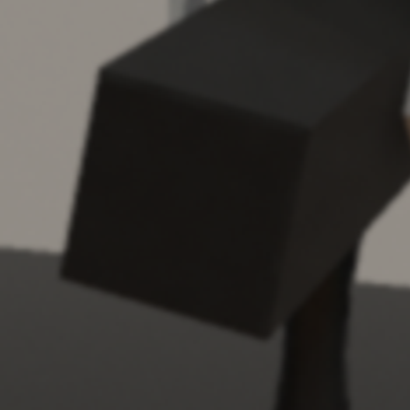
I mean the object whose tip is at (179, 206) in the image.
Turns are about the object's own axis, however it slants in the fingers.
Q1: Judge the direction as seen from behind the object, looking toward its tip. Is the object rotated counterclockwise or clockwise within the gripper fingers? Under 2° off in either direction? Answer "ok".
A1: counterclockwise
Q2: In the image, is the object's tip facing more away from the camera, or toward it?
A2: toward
